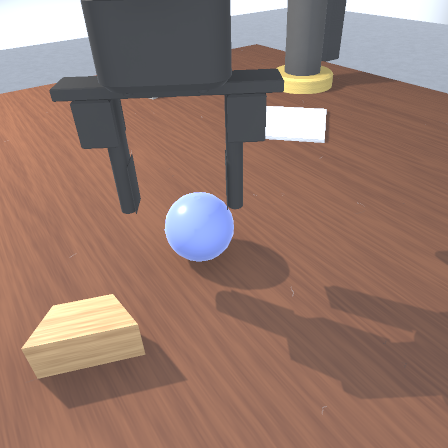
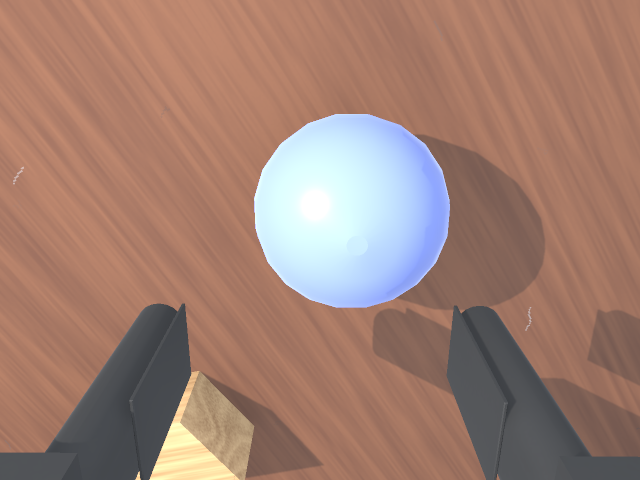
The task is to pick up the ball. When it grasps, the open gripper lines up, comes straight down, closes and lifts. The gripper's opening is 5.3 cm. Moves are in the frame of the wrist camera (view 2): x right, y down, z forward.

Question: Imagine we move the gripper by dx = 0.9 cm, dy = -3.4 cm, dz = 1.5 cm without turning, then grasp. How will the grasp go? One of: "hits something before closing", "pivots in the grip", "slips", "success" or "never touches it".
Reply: success
